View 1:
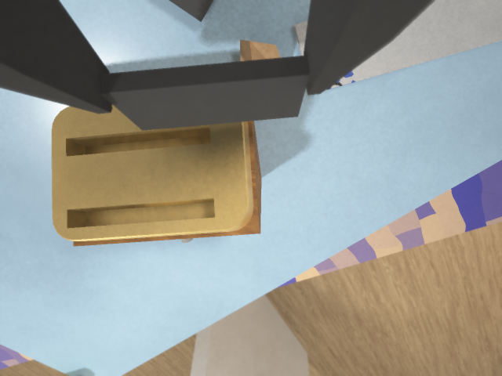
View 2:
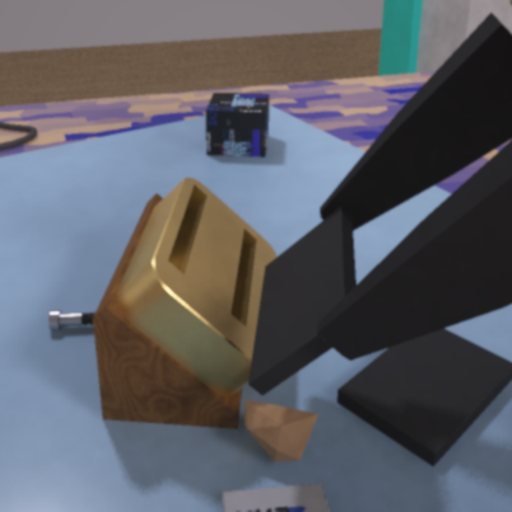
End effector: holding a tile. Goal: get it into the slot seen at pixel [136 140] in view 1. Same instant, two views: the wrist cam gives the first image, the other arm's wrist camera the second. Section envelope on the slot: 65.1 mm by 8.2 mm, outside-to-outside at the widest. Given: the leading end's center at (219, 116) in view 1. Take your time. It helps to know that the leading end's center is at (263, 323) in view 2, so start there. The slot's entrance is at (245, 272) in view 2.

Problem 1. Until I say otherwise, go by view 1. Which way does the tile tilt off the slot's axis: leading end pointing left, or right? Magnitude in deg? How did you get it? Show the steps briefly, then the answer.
Leading end at (219, 116)
30 mm back along its center line: (209, 89)
If it were straight, that would be at (203, 89)
The difference has a component of 6.2 px right
At about 2.96 px/mm, that's 6.2 / 2.96 = 2.1 mm
Its tail end leans asin(2.1 / 30) = 4° that way, so its leading end points left
Final answer: 4° left
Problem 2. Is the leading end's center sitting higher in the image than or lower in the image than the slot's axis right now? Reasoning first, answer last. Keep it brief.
Leading end at (219, 116), slot at (136, 140)
Gap along the axis ≈ 9.4 mm
Pushed straight in, it lands at (223, 122)
Its miss has a component of 16.1 px up in the image
Scale that way ≈ 2.26 px/mm
Offset = 16.1 / 2.26 = 7.1 mm
Final answer: higher
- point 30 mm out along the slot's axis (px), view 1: (105, 121)
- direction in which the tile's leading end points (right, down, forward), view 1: [0.03, 0.11, 0.99]
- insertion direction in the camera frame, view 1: [0.10, 0.11, 0.99]
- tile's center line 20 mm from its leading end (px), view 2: (302, 294)
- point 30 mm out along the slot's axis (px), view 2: (295, 229)
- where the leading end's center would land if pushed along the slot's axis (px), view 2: (246, 338)
